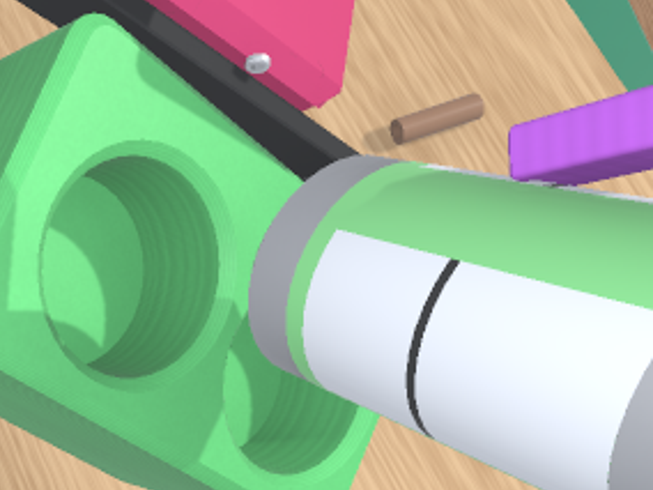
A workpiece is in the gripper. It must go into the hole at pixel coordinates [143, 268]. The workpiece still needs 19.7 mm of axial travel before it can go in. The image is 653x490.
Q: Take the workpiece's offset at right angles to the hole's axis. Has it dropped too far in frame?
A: Yes

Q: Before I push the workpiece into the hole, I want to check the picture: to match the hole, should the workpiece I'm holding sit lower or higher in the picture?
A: higher

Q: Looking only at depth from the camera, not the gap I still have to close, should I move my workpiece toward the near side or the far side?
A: Toward the near side.

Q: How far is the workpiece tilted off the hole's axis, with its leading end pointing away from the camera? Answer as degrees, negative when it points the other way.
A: 2

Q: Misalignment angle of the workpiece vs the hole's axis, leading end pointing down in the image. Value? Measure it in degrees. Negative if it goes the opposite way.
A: -16

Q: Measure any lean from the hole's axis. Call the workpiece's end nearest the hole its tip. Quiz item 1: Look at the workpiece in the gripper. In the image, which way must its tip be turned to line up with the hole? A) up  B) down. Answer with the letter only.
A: B
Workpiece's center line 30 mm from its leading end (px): [540, 332]
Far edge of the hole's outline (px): [228, 264]
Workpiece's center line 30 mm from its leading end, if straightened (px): [562, 255]
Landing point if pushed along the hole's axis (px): [221, 270]
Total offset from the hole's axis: 15.9 mm
